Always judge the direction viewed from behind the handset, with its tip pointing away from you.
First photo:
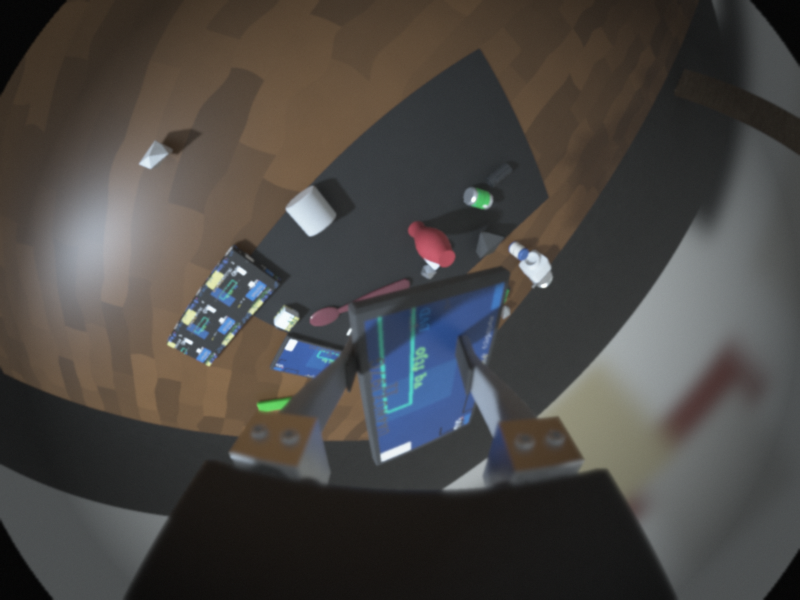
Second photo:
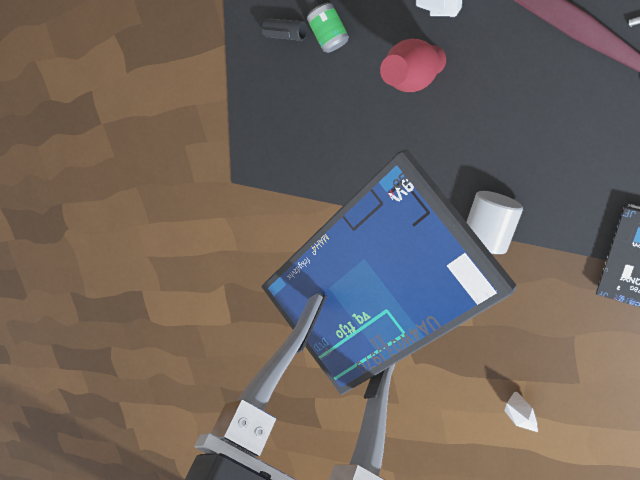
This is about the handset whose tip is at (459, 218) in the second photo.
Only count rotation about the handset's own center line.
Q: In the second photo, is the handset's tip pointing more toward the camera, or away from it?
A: Toward

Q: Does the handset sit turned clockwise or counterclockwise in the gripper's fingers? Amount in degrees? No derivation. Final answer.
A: Counterclockwise, 28 deg
